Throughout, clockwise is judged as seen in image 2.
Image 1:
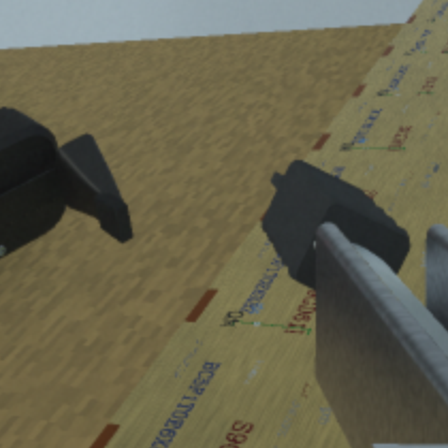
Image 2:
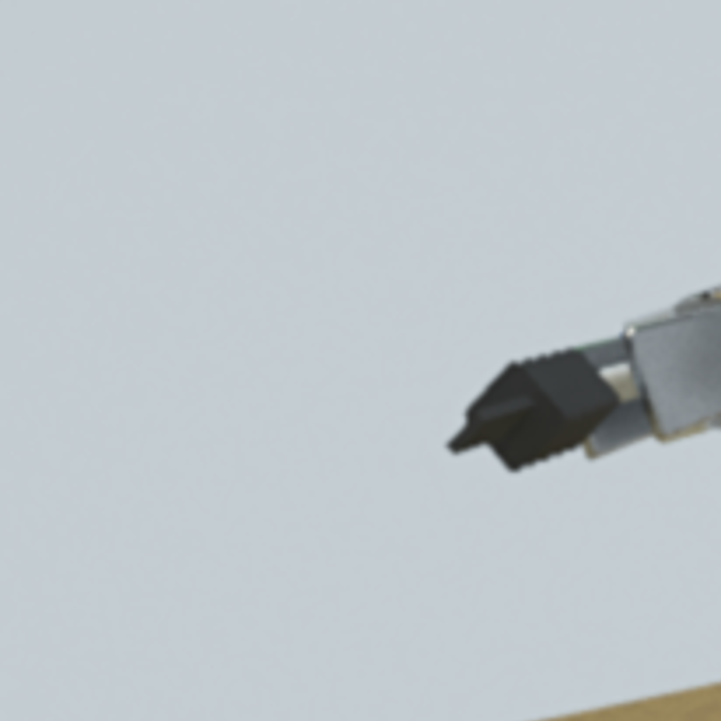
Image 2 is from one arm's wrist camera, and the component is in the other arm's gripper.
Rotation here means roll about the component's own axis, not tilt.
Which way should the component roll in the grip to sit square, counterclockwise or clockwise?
clockwise

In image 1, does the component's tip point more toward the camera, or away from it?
away

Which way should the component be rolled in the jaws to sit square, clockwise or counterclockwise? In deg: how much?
clockwise, 26°
